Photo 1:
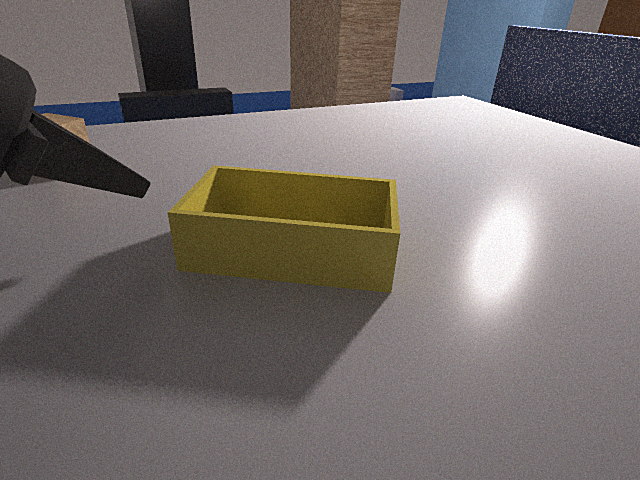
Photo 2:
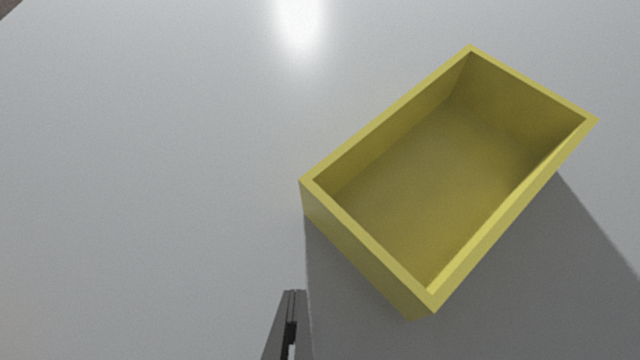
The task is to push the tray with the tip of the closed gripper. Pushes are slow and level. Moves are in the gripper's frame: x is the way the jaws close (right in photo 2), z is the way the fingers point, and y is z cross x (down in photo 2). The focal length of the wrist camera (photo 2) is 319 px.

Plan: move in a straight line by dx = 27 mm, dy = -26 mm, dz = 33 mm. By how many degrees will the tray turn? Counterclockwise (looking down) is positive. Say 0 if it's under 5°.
-8
